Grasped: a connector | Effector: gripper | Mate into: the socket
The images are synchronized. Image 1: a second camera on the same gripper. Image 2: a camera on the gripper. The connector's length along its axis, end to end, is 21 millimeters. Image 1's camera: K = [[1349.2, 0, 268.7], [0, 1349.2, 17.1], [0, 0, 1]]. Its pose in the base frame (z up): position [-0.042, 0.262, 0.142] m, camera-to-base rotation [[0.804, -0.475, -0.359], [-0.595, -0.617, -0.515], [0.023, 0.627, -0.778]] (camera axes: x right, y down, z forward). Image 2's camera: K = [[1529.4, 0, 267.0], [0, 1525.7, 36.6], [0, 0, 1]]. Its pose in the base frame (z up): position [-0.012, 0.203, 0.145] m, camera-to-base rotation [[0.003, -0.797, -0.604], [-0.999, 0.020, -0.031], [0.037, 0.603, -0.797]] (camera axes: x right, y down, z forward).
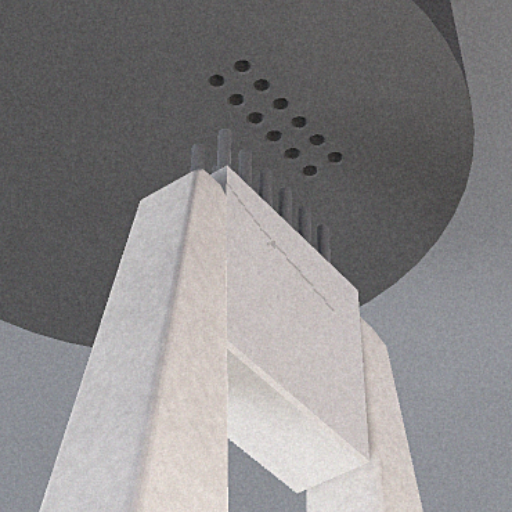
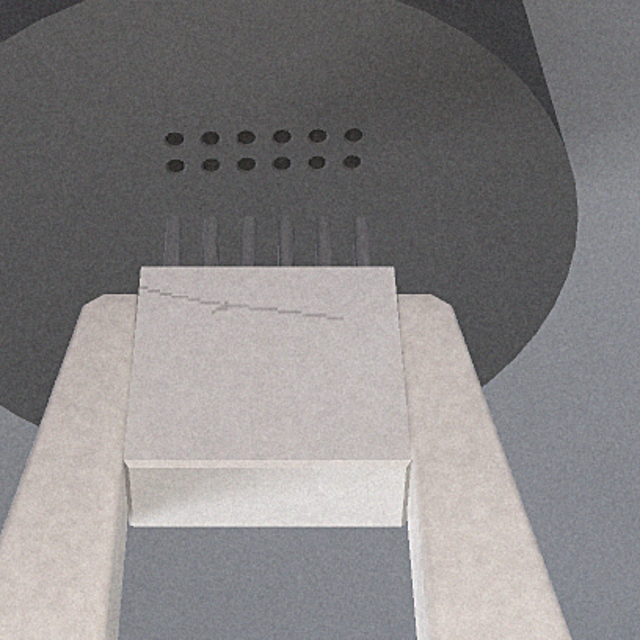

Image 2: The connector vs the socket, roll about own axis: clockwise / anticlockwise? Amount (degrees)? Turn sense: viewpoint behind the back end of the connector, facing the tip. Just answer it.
0.2° anticlockwise

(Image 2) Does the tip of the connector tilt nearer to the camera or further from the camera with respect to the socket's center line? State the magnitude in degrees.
0.0°

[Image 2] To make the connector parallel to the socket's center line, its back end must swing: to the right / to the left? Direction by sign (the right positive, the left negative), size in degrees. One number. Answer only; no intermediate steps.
2.1

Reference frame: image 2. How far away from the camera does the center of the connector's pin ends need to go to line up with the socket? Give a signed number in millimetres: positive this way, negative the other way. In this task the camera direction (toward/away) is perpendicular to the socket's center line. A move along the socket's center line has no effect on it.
-1.7

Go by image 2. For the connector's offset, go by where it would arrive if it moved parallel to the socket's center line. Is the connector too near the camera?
No

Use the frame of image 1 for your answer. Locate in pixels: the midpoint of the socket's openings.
(277, 121)

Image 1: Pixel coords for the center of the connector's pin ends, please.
(262, 189)

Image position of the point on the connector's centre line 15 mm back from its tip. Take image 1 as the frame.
(261, 343)

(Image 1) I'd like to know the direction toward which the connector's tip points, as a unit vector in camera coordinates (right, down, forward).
[0.00, -0.60, 0.80]

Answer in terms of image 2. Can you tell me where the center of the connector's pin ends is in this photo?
(267, 234)

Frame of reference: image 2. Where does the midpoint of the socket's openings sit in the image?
(264, 151)

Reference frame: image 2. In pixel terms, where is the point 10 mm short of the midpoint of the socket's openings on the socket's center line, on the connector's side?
(270, 251)

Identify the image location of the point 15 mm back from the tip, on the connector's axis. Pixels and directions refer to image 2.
(267, 408)

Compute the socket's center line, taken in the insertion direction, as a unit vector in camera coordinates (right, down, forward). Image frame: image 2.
[-0.04, -0.60, 0.80]

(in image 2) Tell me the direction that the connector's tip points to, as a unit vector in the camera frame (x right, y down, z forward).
[0.00, -0.60, 0.80]

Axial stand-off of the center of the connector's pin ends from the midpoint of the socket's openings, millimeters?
6.6 mm

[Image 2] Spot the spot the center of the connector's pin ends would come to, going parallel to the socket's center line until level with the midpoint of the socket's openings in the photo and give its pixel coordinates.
(264, 169)

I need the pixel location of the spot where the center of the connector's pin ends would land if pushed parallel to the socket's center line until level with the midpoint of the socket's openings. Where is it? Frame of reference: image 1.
(260, 130)
